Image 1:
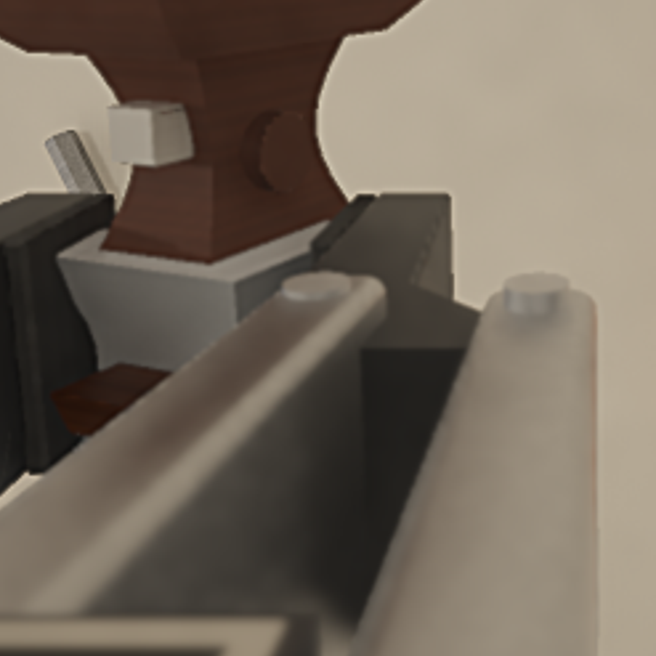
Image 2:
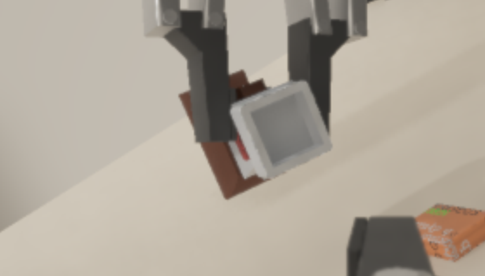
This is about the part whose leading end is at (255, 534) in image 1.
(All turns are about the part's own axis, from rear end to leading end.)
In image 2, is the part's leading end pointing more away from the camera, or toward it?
Toward
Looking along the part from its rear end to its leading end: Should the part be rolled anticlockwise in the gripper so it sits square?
Yes
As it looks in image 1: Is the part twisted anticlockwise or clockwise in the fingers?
Clockwise
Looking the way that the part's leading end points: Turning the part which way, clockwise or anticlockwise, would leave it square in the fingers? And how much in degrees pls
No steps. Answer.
Anticlockwise, 22 degrees
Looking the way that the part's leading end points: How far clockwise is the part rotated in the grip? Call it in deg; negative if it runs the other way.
22
